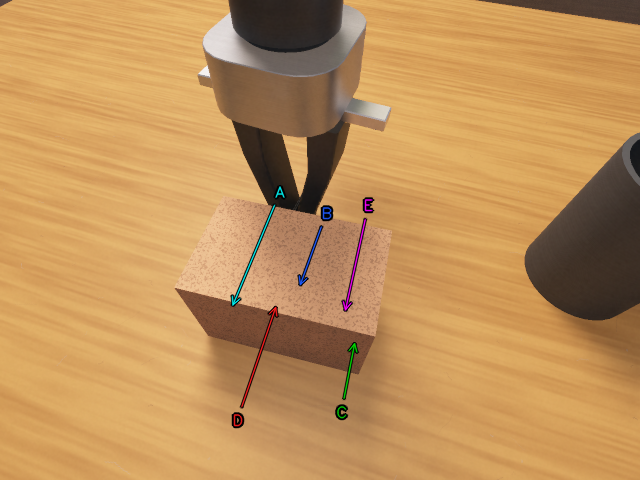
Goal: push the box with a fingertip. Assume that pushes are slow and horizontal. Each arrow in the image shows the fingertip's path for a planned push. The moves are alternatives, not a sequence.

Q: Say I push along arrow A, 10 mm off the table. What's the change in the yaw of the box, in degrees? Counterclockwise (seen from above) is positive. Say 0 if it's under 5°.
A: 43

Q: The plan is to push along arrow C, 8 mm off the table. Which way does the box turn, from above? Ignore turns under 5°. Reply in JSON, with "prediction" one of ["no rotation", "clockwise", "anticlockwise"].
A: {"prediction": "anticlockwise"}
